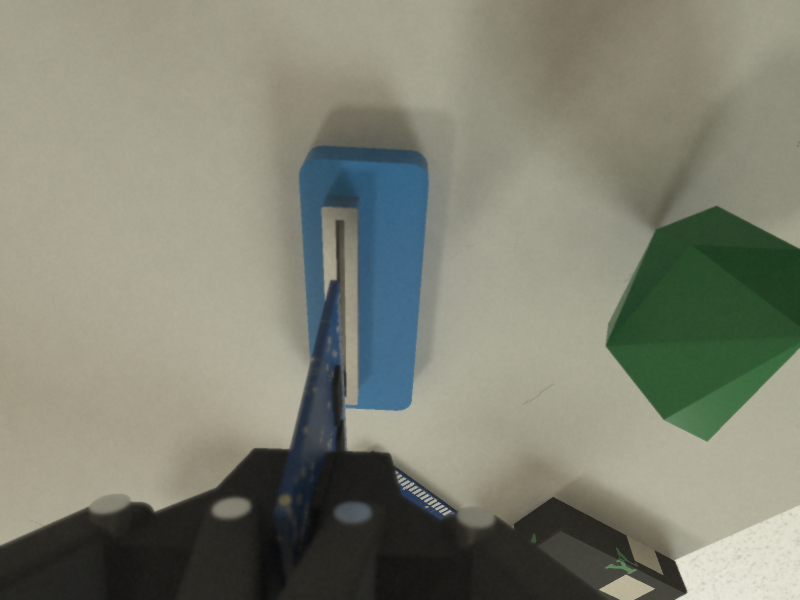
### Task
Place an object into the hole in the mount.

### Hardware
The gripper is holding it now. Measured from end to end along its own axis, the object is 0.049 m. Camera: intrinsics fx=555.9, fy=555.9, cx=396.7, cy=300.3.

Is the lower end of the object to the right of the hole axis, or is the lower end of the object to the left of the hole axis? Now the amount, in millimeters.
2 mm right
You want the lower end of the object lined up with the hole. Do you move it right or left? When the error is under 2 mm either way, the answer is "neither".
left
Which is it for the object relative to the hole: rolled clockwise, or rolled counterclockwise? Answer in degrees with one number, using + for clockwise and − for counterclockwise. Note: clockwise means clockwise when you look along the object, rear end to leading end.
-1
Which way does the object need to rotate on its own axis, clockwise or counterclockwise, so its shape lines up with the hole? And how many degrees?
1° clockwise
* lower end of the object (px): (340,385)
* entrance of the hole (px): (341,318)
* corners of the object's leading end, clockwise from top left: (330,282), (339,282), (348,465), (341,465)
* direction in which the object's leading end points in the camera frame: [0.03, -0.57, 0.82]
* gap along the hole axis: 24 mm
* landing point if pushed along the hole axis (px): (351,318)
